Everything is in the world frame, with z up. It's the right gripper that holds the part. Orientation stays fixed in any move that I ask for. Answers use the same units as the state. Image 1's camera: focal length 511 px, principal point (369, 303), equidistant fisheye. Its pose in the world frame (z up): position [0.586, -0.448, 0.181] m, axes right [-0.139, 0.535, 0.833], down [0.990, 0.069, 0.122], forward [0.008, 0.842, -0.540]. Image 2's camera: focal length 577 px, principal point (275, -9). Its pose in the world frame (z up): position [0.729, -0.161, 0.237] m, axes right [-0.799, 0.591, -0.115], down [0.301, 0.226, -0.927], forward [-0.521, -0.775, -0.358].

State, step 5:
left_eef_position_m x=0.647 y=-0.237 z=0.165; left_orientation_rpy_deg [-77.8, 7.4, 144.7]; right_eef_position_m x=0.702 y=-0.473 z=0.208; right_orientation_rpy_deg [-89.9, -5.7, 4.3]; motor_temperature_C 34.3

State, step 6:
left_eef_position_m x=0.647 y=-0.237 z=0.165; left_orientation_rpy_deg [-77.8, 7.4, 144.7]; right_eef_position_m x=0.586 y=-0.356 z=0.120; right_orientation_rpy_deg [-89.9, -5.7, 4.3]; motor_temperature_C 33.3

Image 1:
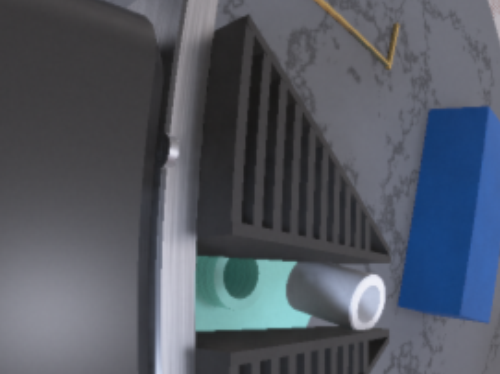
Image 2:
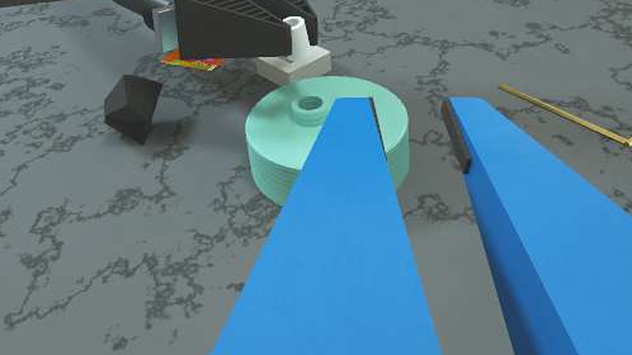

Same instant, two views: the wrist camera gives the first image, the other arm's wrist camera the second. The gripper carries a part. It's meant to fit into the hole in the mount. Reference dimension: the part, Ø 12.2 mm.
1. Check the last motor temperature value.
33.3 C

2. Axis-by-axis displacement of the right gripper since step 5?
x=-0.116 y=0.117 z=-0.088
